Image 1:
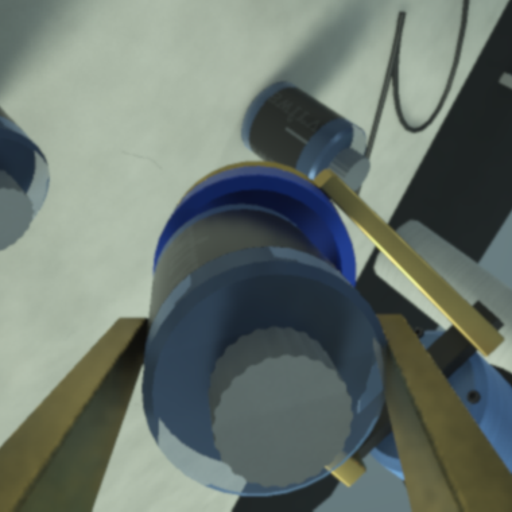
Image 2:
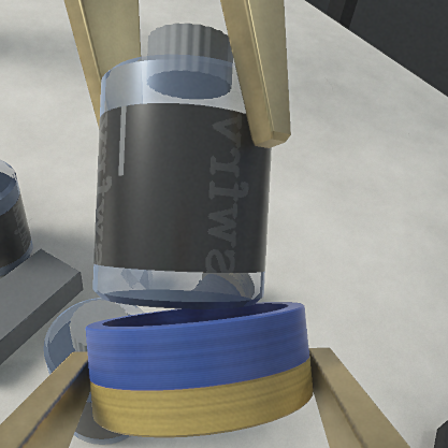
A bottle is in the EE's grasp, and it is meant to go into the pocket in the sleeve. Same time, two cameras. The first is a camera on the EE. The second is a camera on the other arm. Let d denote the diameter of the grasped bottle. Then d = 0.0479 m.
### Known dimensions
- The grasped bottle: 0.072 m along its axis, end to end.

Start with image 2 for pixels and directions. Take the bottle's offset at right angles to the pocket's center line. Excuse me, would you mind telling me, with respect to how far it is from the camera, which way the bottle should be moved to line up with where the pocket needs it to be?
Nearer the camera
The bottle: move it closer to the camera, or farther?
Closer
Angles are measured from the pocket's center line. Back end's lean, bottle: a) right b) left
a
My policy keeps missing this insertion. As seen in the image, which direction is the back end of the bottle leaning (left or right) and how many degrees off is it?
Right, 8 degrees
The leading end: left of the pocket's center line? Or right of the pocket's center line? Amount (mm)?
4.4 mm left
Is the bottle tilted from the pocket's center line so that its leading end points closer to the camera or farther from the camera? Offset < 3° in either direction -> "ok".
Farther
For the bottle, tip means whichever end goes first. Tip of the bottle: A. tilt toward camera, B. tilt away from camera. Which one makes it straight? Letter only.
A
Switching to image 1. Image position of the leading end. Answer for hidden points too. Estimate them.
(237, 285)
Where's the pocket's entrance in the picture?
(255, 274)
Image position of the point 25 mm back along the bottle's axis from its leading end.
(248, 317)
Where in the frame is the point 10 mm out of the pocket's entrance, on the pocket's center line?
(255, 287)
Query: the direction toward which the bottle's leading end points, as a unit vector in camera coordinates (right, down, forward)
[-0.19, -0.16, 0.97]
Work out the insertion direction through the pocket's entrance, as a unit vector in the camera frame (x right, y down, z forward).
[-0.04, -0.21, 0.98]
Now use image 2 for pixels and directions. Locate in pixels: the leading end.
(179, 297)
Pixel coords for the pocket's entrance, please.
(196, 313)
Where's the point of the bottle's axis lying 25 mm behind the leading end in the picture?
(183, 210)
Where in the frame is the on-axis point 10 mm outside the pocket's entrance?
(193, 277)
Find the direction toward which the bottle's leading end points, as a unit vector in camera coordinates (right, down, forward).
[-0.05, 1.00, 0.03]
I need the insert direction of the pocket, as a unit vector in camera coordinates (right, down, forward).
[0.09, 0.99, -0.04]
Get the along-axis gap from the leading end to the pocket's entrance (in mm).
4.7
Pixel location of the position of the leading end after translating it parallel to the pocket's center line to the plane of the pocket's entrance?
(180, 314)
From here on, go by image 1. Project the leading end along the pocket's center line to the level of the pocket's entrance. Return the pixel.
(238, 279)
